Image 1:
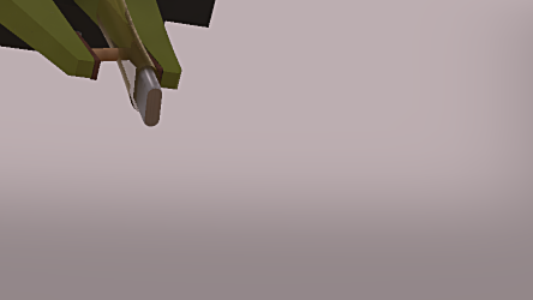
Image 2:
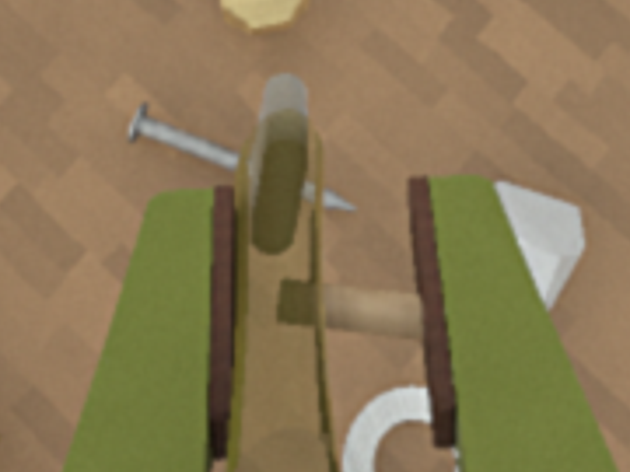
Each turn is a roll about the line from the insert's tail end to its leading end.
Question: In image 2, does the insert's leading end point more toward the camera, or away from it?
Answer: Away

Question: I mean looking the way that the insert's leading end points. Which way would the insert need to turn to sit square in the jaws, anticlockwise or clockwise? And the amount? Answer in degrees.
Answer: Anticlockwise, 12°
